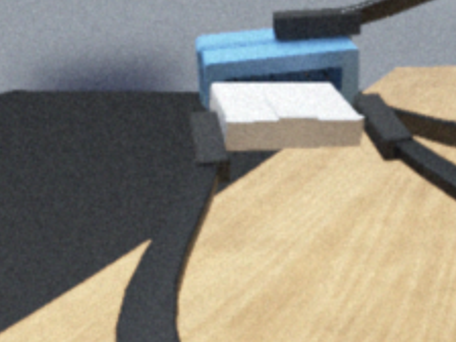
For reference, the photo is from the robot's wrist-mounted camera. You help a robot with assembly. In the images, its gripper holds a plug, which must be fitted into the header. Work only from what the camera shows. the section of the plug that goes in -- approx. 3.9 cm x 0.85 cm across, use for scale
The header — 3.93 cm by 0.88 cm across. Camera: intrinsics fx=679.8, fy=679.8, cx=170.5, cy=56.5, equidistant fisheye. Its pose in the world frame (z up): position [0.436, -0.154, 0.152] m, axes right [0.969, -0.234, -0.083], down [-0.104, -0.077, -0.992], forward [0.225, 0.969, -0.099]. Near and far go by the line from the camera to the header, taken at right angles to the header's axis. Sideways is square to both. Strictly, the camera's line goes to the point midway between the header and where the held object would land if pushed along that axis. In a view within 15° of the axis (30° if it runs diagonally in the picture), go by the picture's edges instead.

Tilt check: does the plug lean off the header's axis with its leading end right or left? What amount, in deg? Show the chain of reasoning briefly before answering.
Leading end at [271, 96]
20 mm back along its center line: [289, 123]
If it were straight, that would be at [283, 123]
The difference has a component of 5.5 px right
At about 3.47 px/mm, that's 5.5 / 3.47 = 1.6 mm
Its back end leans asin(1.6 / 20) = 5° that way, so its leading end points left
Final answer: left, 5°
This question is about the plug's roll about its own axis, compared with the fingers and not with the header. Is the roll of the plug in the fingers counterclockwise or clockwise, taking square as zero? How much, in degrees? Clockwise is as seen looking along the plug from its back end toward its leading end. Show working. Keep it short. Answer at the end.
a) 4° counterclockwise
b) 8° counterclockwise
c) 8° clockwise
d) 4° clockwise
Across its leading end, its midline runs from [210, 96] to [328, 95]
Square in the fingers, that would run from [210, 104] to [329, 87]
So it's rolled about 8° clockwise
Final answer: c
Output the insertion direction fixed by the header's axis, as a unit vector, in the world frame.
[0.20, 0.94, 0.26]
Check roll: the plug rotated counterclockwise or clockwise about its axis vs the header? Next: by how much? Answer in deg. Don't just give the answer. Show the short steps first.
Across its leading end, its midline runs from [210, 96] to [328, 95]
Matched to the header, that would run from [210, 104] to [329, 87]
So it's rolled about 8° clockwise
Final answer: clockwise, 8°
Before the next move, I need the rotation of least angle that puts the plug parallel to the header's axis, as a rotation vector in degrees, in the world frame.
[0, 1, -5]
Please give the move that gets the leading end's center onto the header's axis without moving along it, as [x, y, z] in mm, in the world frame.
[5.7, -1.3, 0.1]
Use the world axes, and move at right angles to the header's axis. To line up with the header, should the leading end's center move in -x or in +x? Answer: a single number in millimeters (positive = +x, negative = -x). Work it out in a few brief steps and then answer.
Move right ≈ 5.5 mm, along [0.88, -0.29, 0.37]
Move away from the camera ≈ 2.2 mm, along [0.43, 0.15, -0.89]
x: 5.5 × 0.88 + 2.2 × 0.43 = 5.8 mm
Final answer: 5.8
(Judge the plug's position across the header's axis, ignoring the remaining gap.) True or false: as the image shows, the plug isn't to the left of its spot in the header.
False
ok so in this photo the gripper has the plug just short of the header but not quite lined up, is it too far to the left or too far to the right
too far to the left
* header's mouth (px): [284, 84]
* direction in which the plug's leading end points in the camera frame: [-0.13, -0.34, 0.93]
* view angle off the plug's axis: 28°
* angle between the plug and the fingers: 5°
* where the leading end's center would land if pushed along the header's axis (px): [266, 86]
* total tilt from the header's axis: 5°
